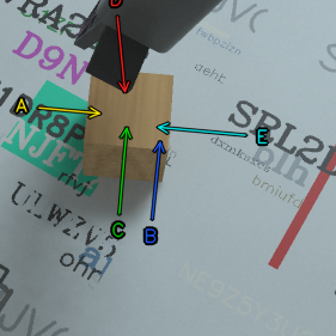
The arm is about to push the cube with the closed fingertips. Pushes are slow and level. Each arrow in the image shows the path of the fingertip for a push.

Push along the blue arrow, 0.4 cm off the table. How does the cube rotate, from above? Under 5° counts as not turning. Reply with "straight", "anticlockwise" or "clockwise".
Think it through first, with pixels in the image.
The push goes from [152, 219] to [160, 142].
In the image, it goes mostly up.
The center of mass is at [127, 126]. Projected to the push's height, it's at [125, 139].
The push's line passes right of the center of mass.
Pushing up, right of the center of mass, turns it counterclockwise.
Answer: anticlockwise
